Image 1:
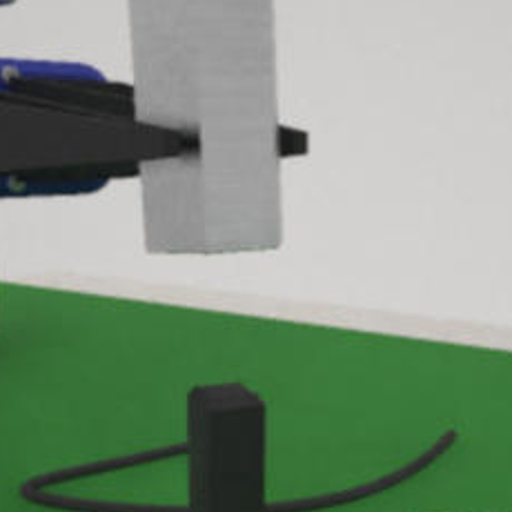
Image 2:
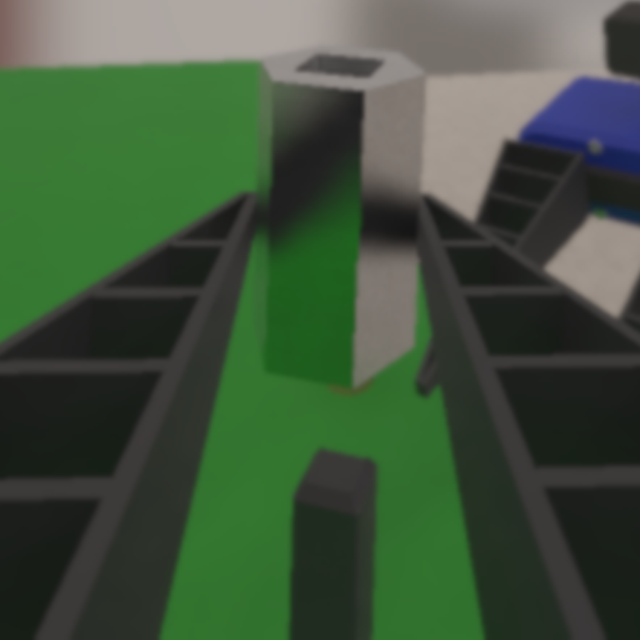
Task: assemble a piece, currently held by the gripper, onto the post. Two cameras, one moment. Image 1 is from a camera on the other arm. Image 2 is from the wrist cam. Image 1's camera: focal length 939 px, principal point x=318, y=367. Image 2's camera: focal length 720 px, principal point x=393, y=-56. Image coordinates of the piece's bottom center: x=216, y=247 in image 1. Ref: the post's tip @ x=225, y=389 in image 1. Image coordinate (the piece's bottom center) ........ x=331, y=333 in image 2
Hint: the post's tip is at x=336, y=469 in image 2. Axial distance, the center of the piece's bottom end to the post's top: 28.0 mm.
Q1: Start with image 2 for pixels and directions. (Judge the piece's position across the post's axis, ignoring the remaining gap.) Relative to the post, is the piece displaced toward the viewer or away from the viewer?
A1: Toward the viewer

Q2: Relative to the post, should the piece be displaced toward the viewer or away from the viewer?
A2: Away from the viewer
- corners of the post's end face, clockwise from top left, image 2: x=320, y=443, x=372, y=455, x=355, y=498, x=299, y=484
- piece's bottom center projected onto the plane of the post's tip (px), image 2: x=326, y=489
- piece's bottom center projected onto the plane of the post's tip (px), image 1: x=218, y=383
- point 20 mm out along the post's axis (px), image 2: x=339, y=362
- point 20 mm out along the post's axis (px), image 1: x=225, y=291

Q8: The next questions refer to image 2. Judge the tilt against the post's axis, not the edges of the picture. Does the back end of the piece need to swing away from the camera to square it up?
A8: Yes

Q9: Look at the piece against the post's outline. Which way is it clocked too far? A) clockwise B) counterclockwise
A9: B

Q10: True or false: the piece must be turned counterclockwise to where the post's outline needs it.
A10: False
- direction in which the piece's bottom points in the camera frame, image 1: [0.03, 0.98, 0.22]
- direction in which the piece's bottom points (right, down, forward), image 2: [-0.04, 1.00, 0.09]
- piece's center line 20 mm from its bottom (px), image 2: x=335, y=224
